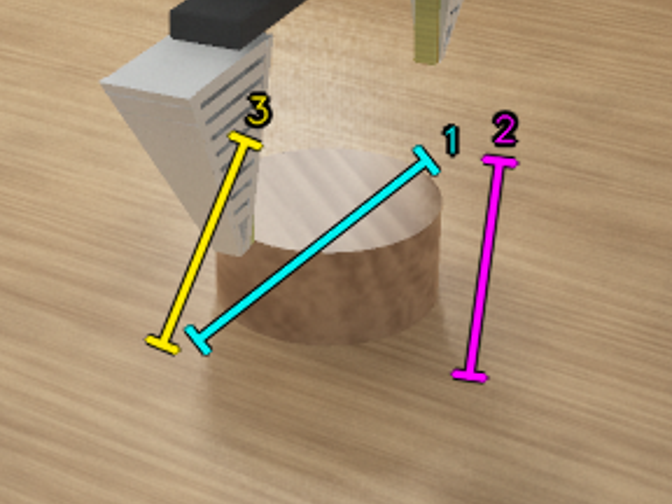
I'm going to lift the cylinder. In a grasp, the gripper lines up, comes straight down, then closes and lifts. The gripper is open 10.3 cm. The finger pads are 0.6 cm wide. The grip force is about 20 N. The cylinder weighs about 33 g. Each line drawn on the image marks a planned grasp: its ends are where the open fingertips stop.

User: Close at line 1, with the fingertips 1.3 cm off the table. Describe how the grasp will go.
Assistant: It's held firmly, and lifts cleanly.
